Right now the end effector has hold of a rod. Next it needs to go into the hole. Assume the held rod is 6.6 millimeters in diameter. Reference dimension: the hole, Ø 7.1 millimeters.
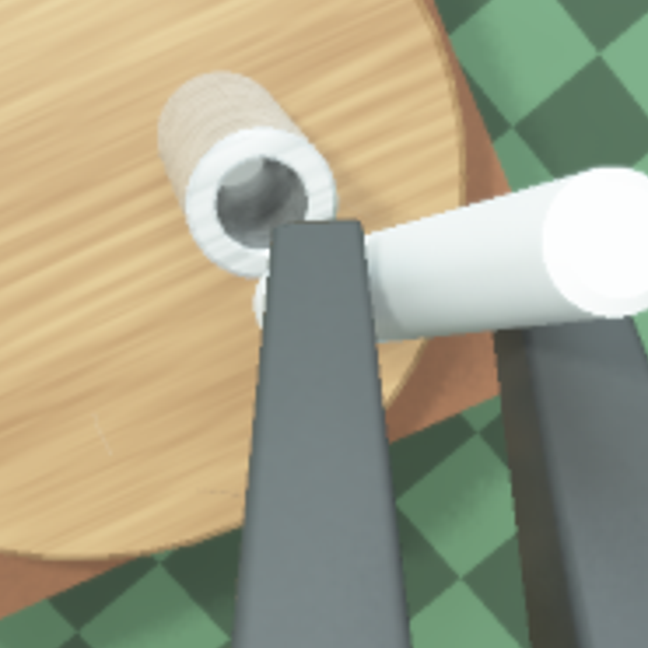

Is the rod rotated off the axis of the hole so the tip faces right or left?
Left

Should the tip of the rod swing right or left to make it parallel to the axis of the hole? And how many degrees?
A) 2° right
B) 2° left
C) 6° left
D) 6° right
D

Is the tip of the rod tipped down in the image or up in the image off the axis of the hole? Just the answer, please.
Down

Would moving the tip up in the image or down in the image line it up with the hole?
Up
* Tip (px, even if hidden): (298, 304)
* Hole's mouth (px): (262, 205)
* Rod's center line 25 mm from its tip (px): (393, 285)
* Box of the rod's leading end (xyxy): [263, 268, 333, 340]
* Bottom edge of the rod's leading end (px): (300, 340)
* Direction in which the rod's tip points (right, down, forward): [-0.22, -0.01, 0.98]
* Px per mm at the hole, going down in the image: 13.0
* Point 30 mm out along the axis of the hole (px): (311, 285)

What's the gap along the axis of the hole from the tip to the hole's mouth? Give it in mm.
Unclear when looking along the axis: roughly 10 to 29 mm. A side view would settle it.
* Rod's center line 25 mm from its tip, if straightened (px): (348, 394)
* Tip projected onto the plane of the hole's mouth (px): (268, 252)
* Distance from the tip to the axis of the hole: 3.7 mm
